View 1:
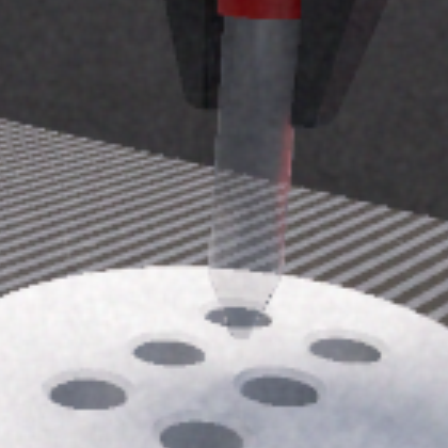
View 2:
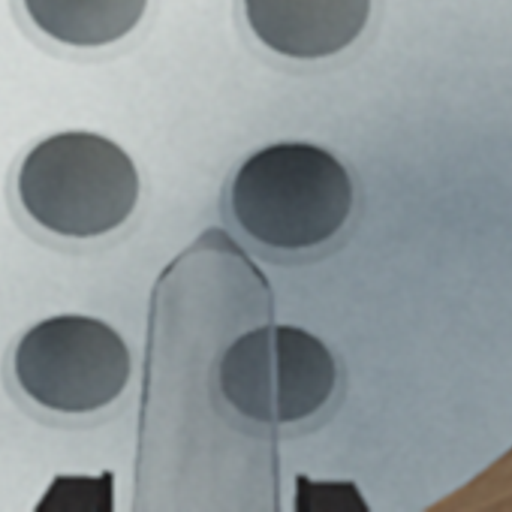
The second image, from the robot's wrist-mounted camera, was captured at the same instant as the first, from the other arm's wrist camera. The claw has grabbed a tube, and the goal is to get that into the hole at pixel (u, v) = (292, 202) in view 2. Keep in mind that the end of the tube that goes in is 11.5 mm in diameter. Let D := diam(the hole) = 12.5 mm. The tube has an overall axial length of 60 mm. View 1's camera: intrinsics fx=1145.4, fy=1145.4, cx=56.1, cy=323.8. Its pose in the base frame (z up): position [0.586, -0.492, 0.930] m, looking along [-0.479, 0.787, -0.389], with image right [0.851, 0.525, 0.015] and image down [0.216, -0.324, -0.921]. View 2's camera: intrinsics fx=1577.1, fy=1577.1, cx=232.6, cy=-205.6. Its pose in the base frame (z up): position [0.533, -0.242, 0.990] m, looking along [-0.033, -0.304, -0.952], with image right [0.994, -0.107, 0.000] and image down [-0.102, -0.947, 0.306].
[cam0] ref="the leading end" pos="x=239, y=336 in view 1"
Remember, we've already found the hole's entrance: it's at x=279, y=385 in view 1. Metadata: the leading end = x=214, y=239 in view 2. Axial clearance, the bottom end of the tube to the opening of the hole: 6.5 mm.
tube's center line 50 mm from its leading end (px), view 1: x=263, y=22
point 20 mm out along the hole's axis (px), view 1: x=291, y=269
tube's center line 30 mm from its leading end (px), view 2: x=207, y=455
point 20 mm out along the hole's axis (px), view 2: x=300, y=325
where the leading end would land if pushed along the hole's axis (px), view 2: x=215, y=202
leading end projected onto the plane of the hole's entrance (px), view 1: x=236, y=372
